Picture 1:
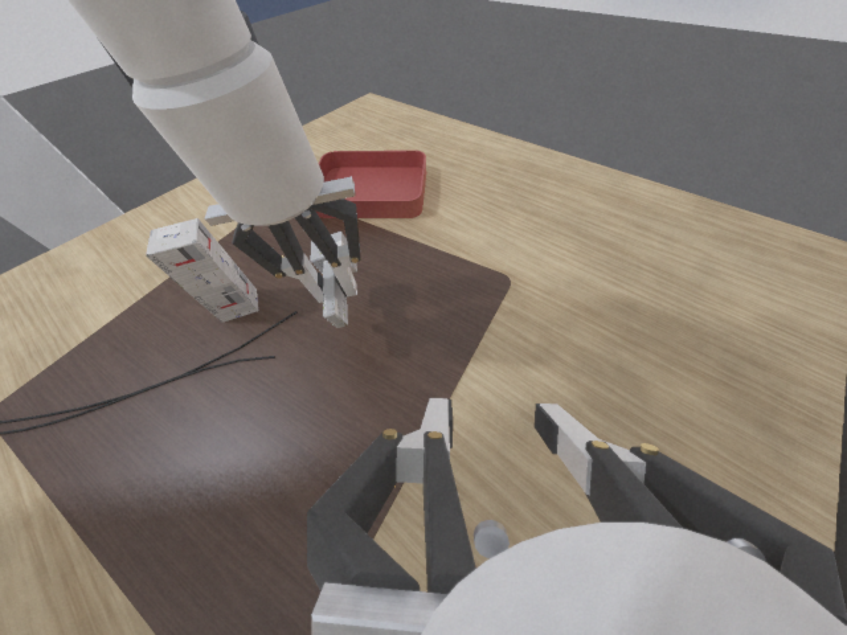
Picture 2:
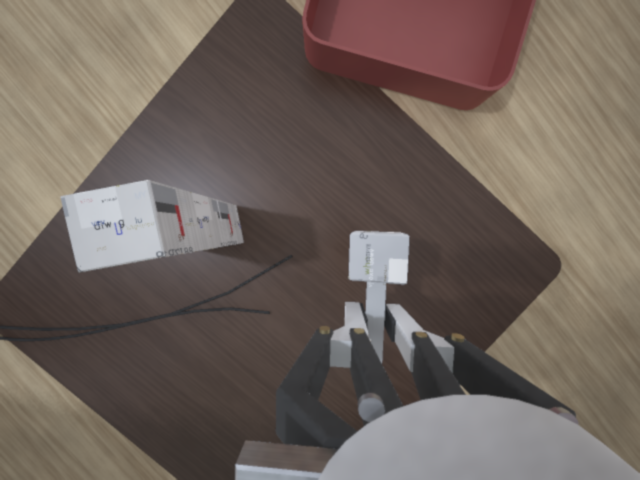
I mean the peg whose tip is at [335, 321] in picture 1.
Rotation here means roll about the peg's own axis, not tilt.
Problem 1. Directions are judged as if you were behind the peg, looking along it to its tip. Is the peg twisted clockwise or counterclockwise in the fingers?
clockwise
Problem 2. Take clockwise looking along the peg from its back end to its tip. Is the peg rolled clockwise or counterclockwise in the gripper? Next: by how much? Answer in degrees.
9.1° clockwise
